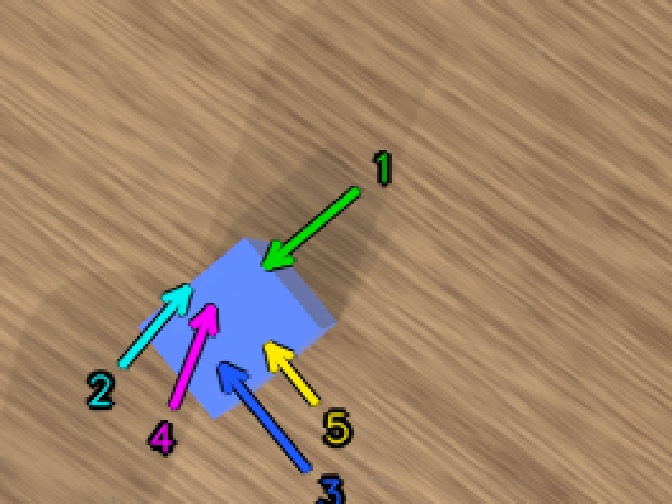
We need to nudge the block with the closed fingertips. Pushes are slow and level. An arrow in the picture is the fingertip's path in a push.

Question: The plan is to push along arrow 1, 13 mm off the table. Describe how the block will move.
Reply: It slides, and turns counterclockwise by about 15° (seen from above).
